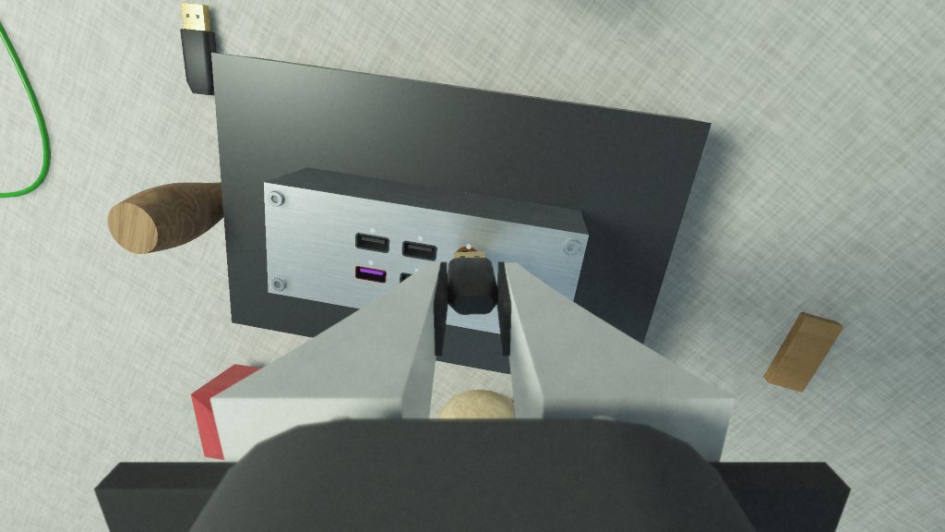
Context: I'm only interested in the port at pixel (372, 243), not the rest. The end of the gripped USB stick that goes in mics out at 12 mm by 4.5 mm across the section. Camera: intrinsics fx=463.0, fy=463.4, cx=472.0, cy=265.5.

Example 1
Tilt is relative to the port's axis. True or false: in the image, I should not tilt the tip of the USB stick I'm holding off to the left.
True
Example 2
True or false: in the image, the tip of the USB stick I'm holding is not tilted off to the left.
False
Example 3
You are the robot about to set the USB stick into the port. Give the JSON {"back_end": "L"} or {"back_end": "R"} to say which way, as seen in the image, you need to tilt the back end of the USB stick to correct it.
{"back_end": "L"}
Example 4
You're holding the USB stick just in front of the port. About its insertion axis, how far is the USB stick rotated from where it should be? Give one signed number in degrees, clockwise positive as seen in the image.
-7°
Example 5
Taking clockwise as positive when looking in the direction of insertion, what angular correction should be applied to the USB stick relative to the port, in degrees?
7°
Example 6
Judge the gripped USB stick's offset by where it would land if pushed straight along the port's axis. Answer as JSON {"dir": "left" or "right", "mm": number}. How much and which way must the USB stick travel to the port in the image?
{"dir": "left", "mm": 40.4}
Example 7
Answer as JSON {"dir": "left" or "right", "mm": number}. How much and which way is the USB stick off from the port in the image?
{"dir": "right", "mm": 40.4}
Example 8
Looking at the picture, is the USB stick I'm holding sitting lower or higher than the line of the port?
lower
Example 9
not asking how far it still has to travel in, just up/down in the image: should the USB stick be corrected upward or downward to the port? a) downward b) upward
b
